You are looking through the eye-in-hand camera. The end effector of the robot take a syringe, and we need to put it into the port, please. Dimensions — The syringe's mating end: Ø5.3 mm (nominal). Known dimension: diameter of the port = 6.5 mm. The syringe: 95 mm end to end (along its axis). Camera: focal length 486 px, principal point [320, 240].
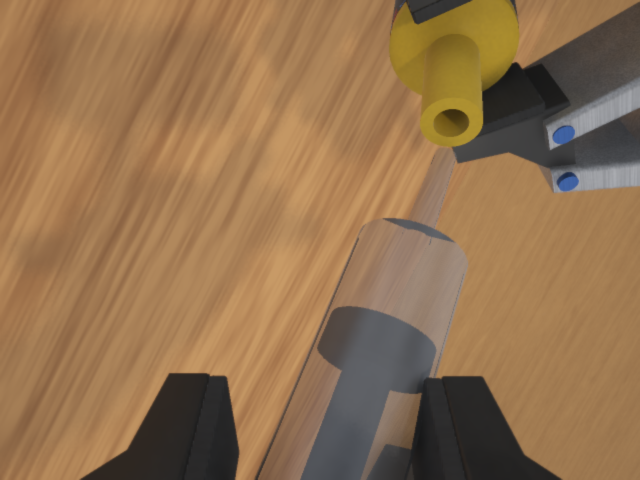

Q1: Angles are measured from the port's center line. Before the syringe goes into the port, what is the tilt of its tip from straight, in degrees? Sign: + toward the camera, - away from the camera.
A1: +5°
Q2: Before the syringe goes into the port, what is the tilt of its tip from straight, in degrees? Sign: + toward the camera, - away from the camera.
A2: +5°
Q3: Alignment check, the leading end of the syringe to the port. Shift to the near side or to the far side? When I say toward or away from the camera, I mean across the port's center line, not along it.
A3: Near side
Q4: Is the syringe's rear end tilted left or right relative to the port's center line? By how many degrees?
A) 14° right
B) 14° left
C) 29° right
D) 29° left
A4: B
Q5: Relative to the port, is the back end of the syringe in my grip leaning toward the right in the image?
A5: No
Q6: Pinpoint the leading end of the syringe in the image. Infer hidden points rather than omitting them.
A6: [445, 155]
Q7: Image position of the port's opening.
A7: [451, 123]
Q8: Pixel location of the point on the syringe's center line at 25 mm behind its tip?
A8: [408, 260]
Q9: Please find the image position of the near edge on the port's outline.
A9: [451, 108]
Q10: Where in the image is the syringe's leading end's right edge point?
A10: [456, 156]
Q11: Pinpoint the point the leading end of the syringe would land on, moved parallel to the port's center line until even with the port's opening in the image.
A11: [445, 152]
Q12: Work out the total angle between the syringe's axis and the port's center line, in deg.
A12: 15°
